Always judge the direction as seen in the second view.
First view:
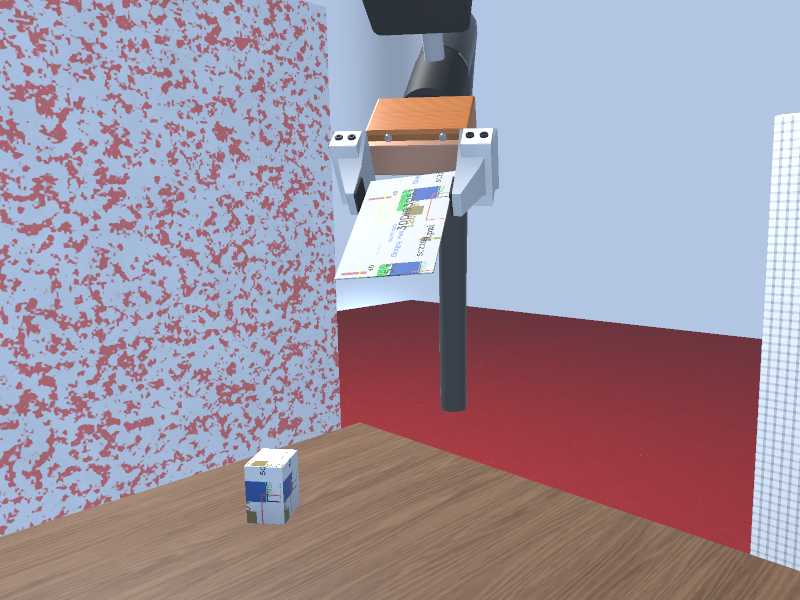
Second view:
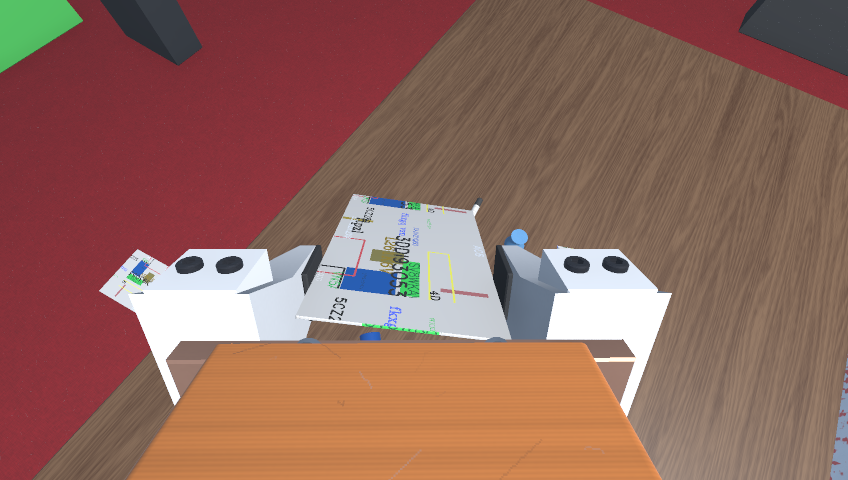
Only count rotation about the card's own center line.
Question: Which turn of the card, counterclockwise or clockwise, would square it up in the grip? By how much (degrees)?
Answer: counterclockwise, 8°
